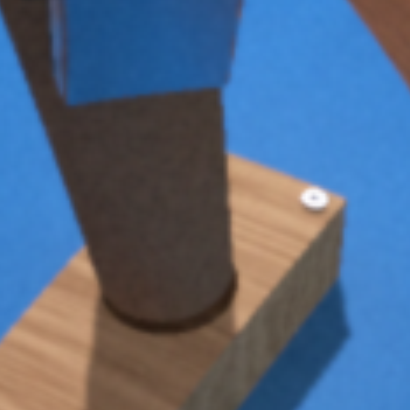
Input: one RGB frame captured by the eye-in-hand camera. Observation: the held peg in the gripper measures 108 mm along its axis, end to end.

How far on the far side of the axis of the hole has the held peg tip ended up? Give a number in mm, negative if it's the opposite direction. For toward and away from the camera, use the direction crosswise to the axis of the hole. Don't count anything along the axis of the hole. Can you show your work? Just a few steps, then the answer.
Tip at x=164, y=264, hole at x=169, y=282
Gap along the axis ≈ 4.4 mm
Pushed straight in, it lands at x=166, y=277
Its miss has a component of 5.0 px farther from the camera
Scale that way ≈ 3.32 px/mm
Offset = 5.0 / 3.32 = 1.5 mm
Final answer: +1.5
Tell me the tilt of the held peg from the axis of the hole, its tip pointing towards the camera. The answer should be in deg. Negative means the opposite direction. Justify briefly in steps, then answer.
If it were straight, the held peg would be seen about 41° from end-on
It's seen about 34° from end-on
Its upper end leans 41 - 34 = 7° closer to the camera, so its tip points farther from the camera
Final answer: -7
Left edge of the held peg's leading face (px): x=96, y=276
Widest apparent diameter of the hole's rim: 138 px
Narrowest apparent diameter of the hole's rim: 100 px
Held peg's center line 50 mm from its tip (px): x=133, y=114
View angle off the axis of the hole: 40°
